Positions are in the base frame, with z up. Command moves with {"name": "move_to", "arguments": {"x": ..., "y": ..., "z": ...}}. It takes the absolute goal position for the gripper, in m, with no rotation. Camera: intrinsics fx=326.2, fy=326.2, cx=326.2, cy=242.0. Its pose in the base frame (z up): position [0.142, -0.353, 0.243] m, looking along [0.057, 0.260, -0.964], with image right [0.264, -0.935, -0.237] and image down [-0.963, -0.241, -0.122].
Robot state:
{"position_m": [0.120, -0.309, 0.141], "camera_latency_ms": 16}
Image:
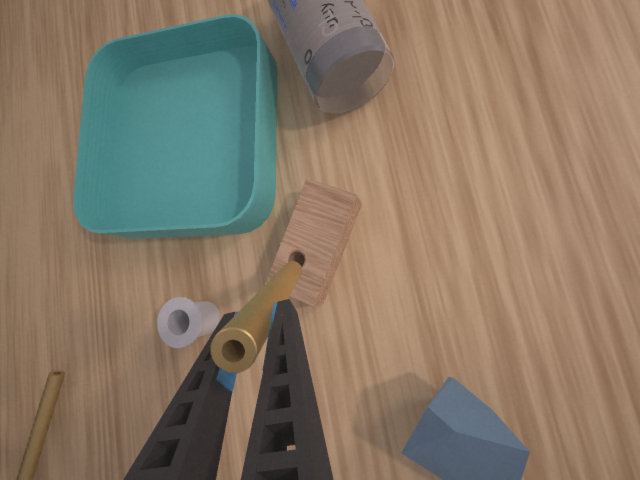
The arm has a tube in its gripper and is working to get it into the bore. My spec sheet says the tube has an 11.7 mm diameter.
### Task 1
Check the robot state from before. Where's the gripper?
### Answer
[0.120, -0.309, 0.141]

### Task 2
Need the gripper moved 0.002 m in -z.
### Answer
{"name": "move_to", "arguments": {"x": 0.120, "y": -0.309, "z": 0.139}}

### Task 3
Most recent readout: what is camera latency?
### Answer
16 ms
